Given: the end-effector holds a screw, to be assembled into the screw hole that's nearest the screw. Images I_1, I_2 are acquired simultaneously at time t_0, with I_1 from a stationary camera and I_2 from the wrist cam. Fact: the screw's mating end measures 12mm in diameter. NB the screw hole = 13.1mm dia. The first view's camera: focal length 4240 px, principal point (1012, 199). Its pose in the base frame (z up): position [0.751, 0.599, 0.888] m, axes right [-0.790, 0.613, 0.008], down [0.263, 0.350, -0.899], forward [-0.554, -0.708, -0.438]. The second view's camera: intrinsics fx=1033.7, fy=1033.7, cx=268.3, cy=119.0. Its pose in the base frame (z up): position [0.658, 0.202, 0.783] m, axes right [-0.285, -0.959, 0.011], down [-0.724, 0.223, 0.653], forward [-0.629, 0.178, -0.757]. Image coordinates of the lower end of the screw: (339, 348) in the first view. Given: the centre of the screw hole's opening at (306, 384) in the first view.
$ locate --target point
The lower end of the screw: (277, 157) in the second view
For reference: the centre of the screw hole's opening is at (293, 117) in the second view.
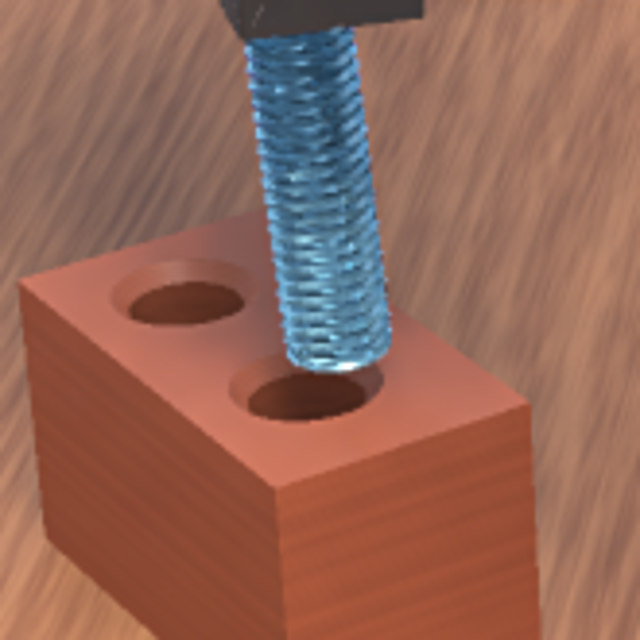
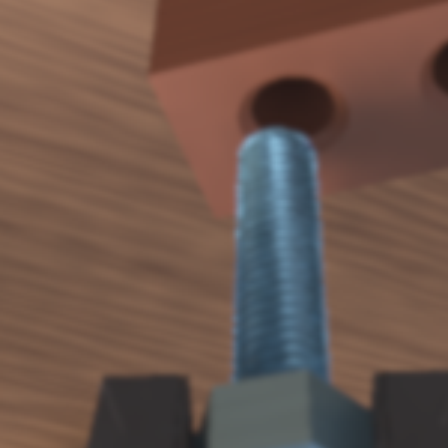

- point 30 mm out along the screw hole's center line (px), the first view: (287, 140)
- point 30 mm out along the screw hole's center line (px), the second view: (300, 267)
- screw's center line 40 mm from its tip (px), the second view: (281, 370)
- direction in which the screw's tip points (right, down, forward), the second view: [-0.01, -0.61, 0.79]
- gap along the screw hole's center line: 5 mm
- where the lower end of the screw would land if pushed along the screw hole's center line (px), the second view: (276, 134)
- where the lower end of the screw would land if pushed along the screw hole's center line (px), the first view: (342, 389)

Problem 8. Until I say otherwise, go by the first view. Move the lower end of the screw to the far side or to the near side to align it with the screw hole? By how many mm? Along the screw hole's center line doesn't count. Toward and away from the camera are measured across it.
far side, 2 mm

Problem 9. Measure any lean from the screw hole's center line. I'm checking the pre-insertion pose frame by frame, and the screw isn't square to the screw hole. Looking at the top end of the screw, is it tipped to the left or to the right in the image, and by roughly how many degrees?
To the left, about 3°

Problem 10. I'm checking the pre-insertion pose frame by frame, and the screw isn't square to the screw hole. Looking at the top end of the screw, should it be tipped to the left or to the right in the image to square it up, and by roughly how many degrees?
To the right, about 3°

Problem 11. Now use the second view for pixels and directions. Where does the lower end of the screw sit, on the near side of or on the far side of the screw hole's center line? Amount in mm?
far side, 3 mm

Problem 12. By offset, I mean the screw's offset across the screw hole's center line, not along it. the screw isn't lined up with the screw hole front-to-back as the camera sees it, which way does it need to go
forward, toward the camera
